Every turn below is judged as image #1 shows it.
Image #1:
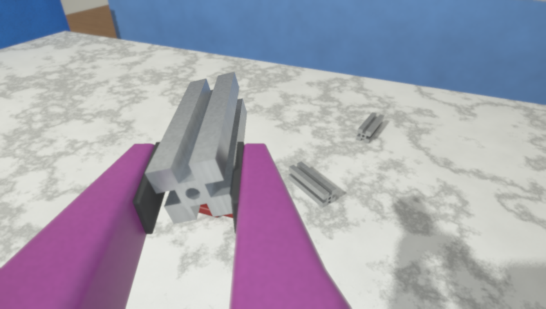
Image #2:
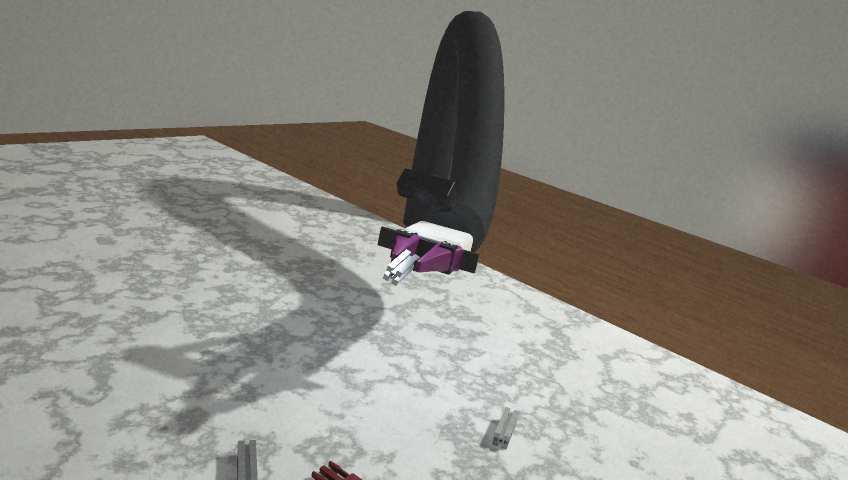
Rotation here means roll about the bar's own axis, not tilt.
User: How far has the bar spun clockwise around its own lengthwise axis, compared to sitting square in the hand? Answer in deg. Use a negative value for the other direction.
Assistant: -13
